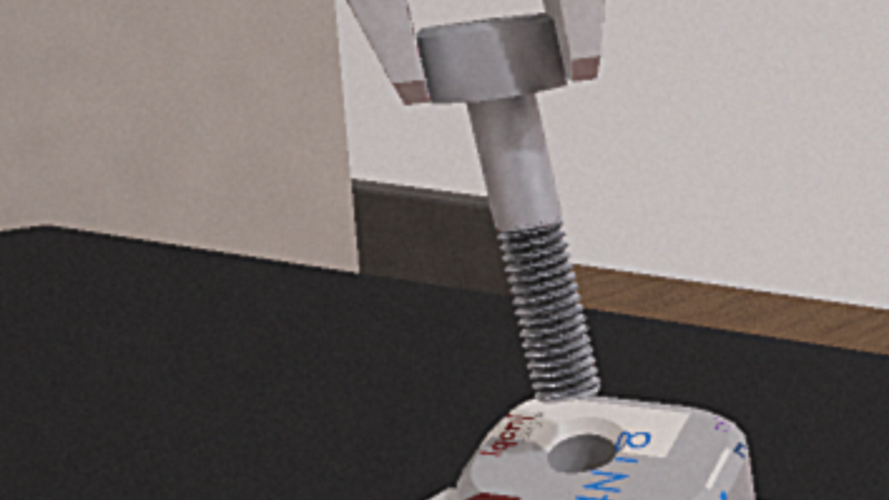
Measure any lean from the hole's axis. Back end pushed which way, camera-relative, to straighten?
Toward the camera.
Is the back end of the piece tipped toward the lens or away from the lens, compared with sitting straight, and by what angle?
Away from the lens, 21°
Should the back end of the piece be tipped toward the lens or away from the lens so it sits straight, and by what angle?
Toward the lens, 21°
